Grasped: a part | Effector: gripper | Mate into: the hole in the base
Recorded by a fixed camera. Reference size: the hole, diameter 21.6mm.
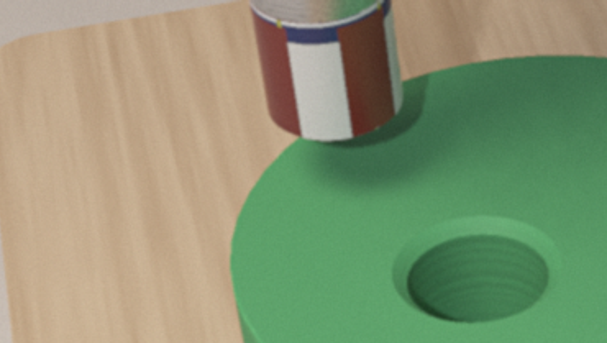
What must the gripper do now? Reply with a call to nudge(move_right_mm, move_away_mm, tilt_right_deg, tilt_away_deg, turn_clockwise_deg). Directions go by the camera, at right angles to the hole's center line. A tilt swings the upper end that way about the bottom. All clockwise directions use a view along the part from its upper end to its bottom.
nudge(18.3, -28.4, 0, 0, 0)
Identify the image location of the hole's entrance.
[476, 267]
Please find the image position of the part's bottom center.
[335, 102]
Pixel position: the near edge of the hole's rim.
[483, 313]
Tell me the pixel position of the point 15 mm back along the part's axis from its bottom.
[323, 20]
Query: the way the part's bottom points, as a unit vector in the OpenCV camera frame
[0.01, 0.74, 0.67]
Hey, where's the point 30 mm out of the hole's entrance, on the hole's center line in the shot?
[460, 103]
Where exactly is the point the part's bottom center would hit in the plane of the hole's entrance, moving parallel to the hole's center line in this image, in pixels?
[345, 170]
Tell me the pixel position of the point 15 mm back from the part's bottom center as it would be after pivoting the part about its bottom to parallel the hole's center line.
[323, 20]
